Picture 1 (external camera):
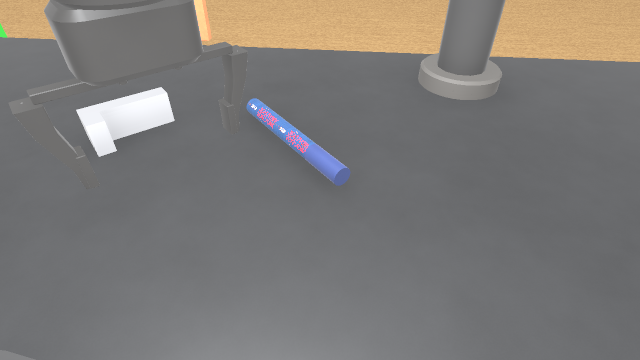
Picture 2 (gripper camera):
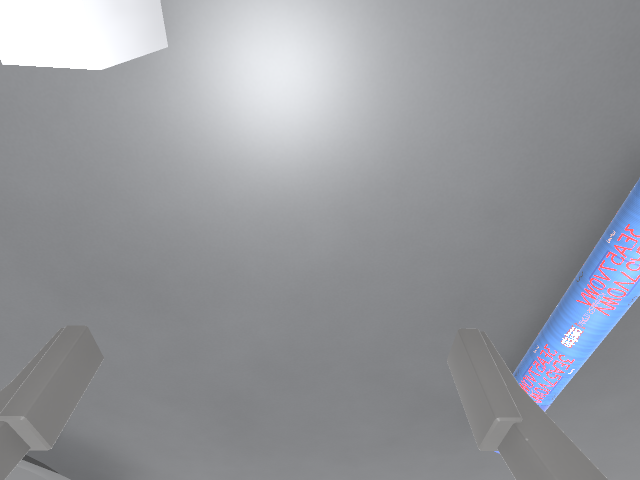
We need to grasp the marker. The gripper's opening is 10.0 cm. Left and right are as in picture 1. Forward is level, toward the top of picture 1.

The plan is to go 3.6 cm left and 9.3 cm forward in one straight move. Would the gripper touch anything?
Yes.
